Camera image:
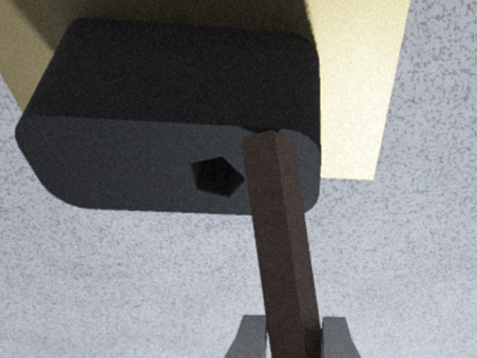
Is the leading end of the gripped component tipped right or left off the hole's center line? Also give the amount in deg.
left, 14 degrees
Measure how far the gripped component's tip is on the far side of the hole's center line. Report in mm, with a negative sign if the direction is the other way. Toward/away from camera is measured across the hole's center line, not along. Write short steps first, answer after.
Leading end at [265, 141], hole at [216, 177]
Gap along the axis ≈ 5.8 mm
Pushed straight in, it lands at [266, 127]
Its miss has a component of 58.7 px to the near side
Scale that way ≈ 2.69 px/mm
Offset = 58.7 / 2.69 = 21.8 mm
So: -21.8
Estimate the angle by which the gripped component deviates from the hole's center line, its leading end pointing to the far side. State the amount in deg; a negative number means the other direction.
-26
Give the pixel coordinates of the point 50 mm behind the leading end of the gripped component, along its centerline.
[291, 324]
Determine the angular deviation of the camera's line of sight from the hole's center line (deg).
44 degrees
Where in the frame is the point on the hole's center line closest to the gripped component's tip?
[214, 191]
